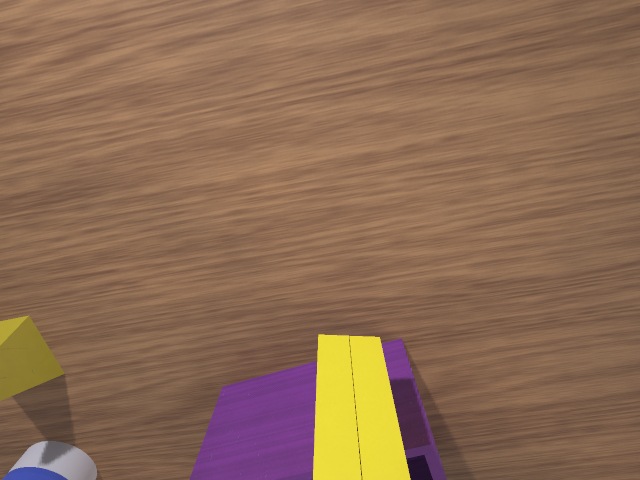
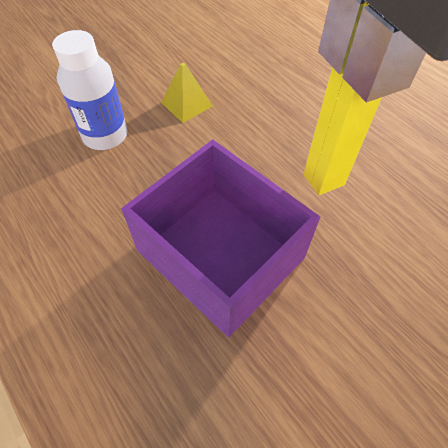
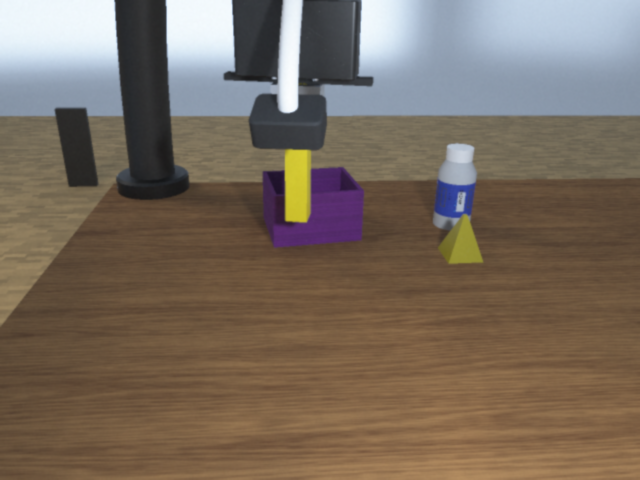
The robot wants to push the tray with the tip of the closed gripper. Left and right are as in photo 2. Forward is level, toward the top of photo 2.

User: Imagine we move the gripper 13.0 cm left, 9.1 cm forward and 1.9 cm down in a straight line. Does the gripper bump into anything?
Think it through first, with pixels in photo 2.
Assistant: Path of the gripper's tip: (323, 180) to (150, 108)
Height above the table: 4.4 cm to 2.5 cm
Nothing is in the way.
Answer: No.
